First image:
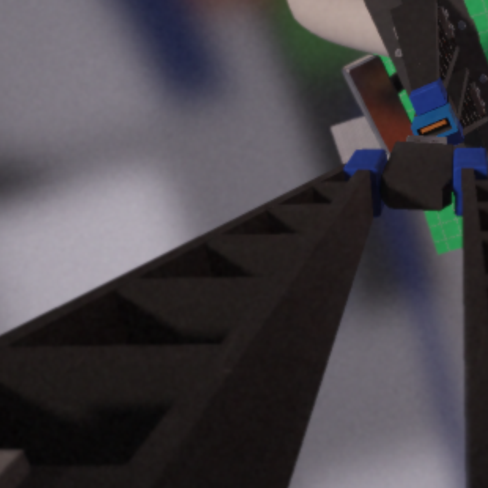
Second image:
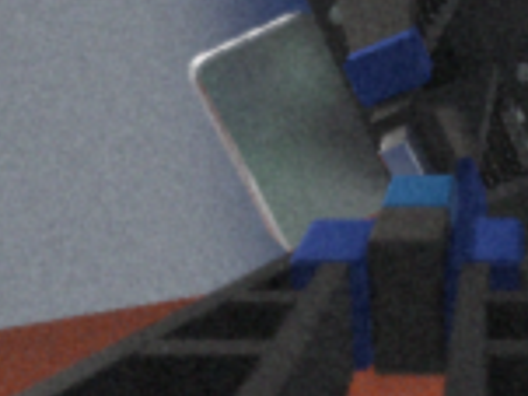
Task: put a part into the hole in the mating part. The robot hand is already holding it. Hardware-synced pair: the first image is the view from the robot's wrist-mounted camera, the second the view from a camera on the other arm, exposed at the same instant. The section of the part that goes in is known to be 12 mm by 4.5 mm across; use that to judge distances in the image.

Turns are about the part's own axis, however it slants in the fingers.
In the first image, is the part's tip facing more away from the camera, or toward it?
away

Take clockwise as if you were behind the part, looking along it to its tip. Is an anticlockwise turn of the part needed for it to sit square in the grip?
yes
